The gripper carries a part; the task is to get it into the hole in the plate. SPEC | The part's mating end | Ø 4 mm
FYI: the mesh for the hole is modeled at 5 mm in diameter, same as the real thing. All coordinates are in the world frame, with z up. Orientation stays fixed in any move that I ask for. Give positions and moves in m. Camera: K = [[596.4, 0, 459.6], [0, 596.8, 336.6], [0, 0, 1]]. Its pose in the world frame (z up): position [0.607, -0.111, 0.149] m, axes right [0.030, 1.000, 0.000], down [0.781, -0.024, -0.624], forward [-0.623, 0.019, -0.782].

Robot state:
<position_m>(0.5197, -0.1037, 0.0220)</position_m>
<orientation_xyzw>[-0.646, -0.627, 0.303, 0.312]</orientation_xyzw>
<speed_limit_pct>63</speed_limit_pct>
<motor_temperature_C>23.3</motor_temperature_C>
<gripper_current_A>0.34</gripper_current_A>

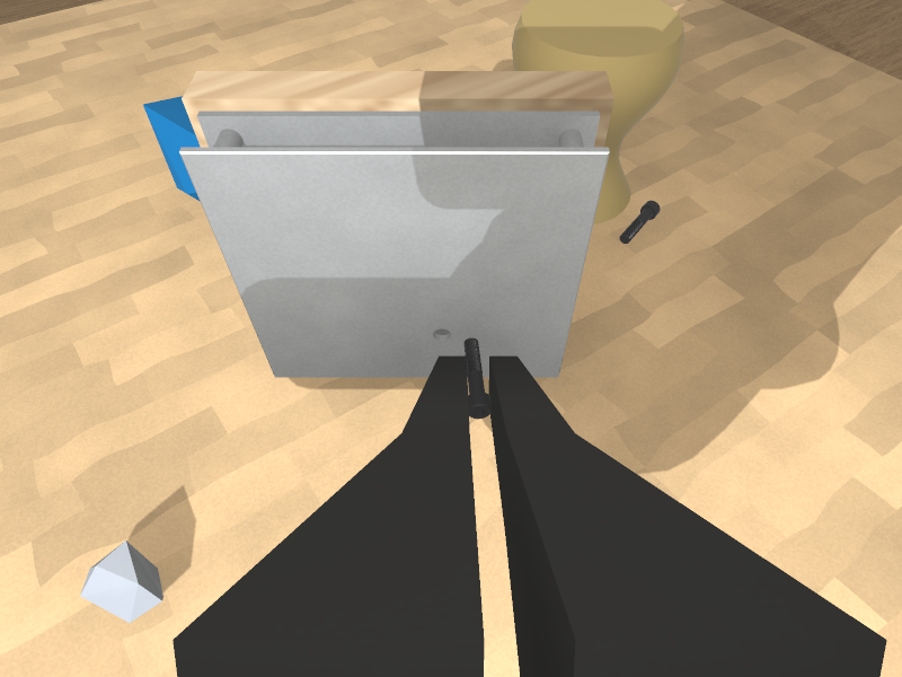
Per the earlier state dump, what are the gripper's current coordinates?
(0.5197, -0.1037, 0.0220)

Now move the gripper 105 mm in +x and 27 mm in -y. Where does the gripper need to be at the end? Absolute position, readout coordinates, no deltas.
(0.6247, -0.1307, 0.0220)
